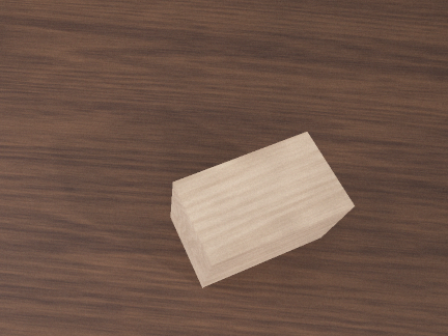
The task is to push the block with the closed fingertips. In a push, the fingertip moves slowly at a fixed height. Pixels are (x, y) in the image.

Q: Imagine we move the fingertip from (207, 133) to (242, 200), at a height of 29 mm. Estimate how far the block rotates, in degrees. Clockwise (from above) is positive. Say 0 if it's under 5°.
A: 0
